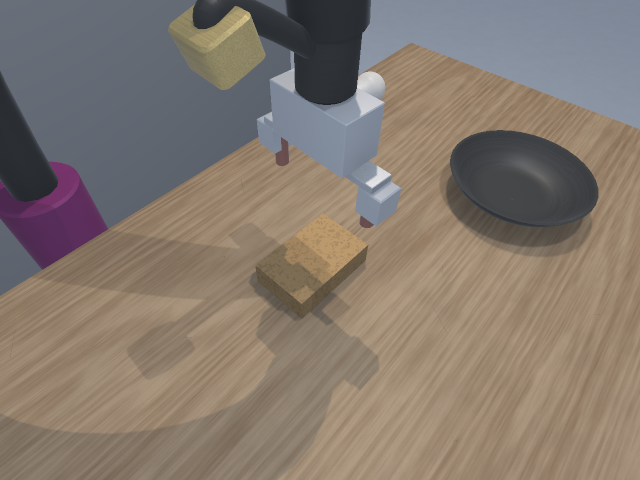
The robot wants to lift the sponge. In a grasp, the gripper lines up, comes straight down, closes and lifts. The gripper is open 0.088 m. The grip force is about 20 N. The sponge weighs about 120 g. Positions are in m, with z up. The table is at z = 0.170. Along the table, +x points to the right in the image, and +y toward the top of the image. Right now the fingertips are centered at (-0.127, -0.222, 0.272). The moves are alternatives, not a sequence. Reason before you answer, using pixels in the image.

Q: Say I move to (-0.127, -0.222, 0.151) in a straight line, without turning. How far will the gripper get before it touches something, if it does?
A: Path of the gripper's tip: (321, 191) to (318, 275)
Height above the table: 0.102 m to -0.019 m
After 0.103 m, a finger hits the table at (288, 235).
Answer: About 0.103 m

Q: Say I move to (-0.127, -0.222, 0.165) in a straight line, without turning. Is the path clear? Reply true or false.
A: Path of the gripper's tip: (321, 191) to (319, 268)
Height above the table: 0.102 m to -0.005 m
After 0.103 m, a finger hits the table at (288, 235).
Answer: false

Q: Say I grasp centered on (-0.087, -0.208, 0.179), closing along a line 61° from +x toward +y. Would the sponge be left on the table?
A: Open fingertips: (338, 280) and (376, 221)
Their height above the table: 0.009 m
Way in: a finger hits the sponge at (332, 271).
Answer: Yes.

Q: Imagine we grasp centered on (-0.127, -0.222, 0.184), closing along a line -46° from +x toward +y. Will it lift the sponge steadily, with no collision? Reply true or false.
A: Open fingertips: (289, 232) and (352, 283)
Their height above the table: 0.014 m
Way in: clear.
The fingers overlap it by 0.012 m from their tips.
Width at the pads: 0.060 m
Once gripped, the pads press on it head-on.
Weight: about 120 g
Center of mass: (313, 262), 0.009 m horizontally from the middle of where it's gripped
The pads can hold that.
Answer: true

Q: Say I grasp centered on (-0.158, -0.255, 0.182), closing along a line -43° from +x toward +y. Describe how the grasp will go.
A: Open fingertips: (254, 258) and (319, 313)
Their height above the table: 0.012 m
Way in: clear.
The fingers overlap it by 0.014 m from their tips.
Width at the pads: 0.060 m
Once gripped, the pads press on it head-on.
Weight: about 120 g
Center of mass: (313, 262), 0.036 m horizontally from the middle of where it's gripped
The pads can hold that.
Answer: It's held firmly, and lifts cleanly.
